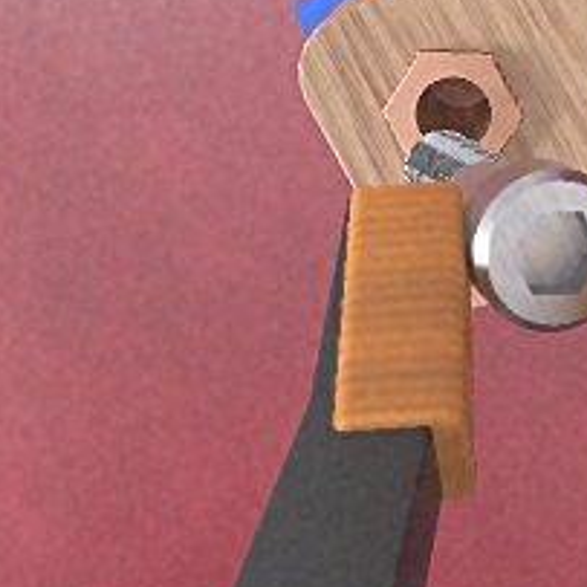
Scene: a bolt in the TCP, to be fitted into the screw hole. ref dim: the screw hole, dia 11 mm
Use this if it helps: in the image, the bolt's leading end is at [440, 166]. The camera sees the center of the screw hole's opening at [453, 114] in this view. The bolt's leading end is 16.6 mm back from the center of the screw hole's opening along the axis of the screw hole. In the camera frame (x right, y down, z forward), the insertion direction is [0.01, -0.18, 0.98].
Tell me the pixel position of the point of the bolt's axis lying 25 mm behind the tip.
[486, 200]
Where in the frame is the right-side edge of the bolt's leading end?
[476, 165]
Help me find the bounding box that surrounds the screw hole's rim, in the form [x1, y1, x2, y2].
[415, 77, 491, 151]
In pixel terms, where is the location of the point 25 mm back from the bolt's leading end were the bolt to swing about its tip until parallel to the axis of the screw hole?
[430, 221]
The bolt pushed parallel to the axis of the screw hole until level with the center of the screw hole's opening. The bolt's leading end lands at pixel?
[446, 137]
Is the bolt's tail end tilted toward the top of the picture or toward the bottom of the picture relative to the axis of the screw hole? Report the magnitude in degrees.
Up, 5°
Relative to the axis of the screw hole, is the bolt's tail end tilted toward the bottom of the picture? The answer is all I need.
No
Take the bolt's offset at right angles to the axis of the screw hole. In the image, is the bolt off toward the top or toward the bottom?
Bottom
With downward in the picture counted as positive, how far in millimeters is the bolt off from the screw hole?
+3.4 mm
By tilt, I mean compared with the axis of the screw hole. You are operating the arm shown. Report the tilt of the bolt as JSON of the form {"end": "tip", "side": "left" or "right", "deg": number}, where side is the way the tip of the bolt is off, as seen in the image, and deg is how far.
{"end": "tip", "side": "left", "deg": 15}
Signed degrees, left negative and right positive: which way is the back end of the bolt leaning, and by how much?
+15°
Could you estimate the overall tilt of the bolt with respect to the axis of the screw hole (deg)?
15°
